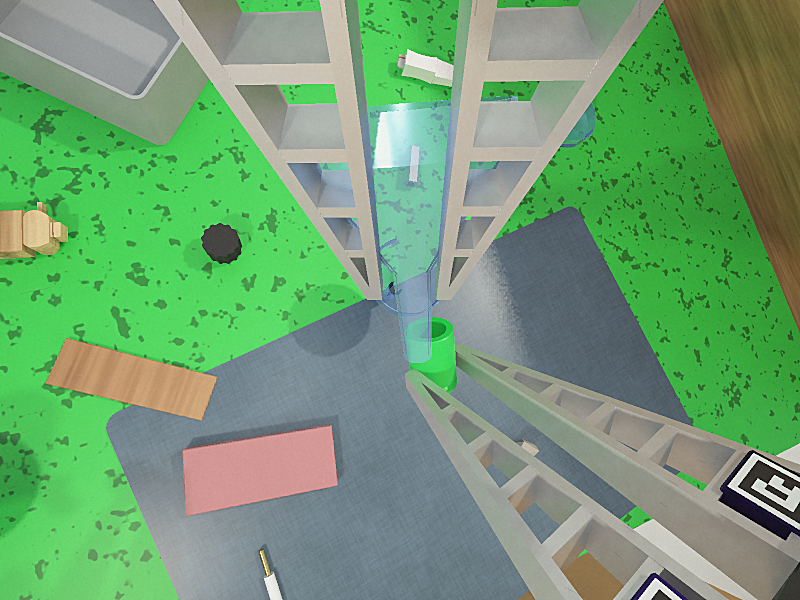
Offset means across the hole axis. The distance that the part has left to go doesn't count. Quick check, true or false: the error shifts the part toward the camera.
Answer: True
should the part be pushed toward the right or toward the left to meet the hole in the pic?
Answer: toward the right
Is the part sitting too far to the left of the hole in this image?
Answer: Yes
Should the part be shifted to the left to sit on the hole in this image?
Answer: No
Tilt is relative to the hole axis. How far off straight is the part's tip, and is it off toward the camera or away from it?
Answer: 2°, toward the camera
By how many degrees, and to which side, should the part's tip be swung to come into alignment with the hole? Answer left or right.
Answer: 2 degrees, right
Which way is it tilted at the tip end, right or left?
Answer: left
